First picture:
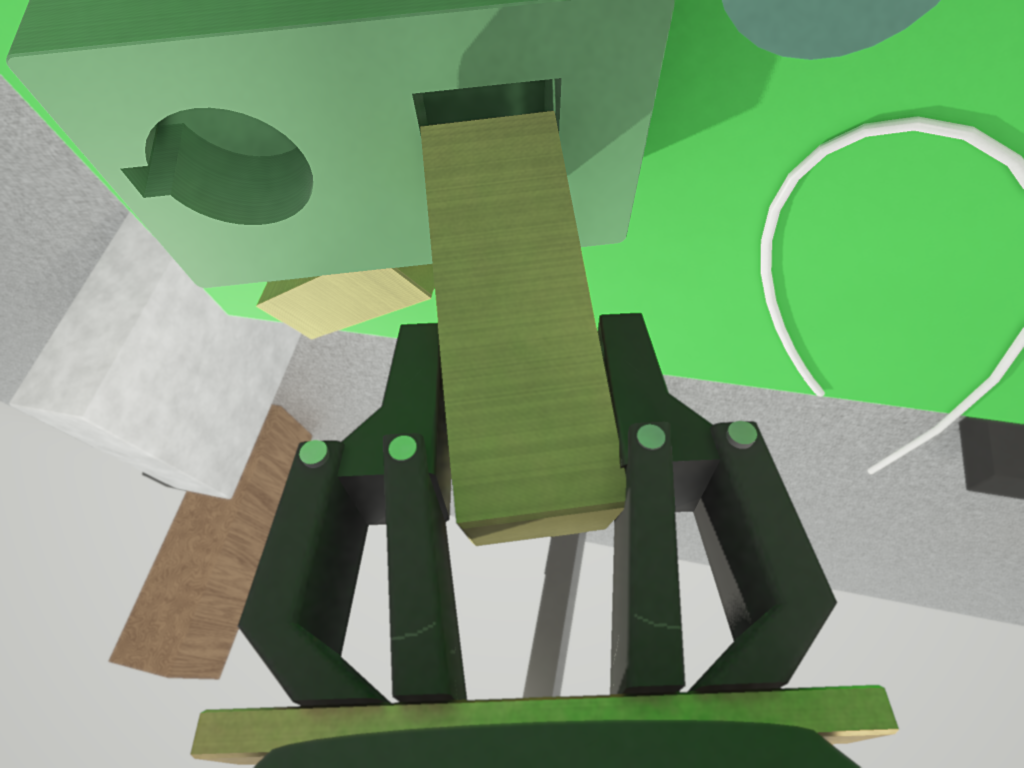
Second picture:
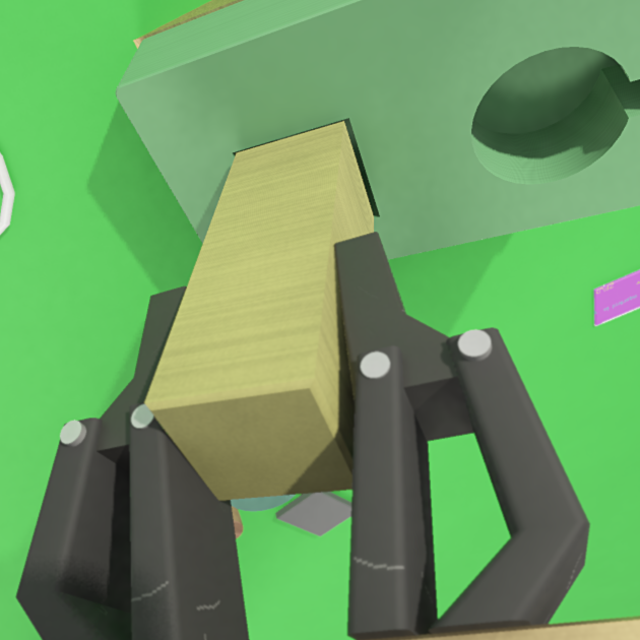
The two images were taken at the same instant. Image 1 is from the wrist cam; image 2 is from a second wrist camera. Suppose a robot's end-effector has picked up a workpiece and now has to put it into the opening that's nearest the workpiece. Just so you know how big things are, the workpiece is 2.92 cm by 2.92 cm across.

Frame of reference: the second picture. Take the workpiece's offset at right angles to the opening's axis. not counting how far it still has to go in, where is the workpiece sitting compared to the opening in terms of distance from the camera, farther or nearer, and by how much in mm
nearer, 2.5 mm
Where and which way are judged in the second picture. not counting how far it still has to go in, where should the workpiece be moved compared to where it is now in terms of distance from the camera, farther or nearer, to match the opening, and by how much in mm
farther, 2.5 mm
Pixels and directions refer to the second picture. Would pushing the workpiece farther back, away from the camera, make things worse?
No
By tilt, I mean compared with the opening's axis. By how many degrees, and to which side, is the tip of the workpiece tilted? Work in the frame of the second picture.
2.7° to the right
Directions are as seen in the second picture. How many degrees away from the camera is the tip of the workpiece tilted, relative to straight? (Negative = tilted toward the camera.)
4.4°
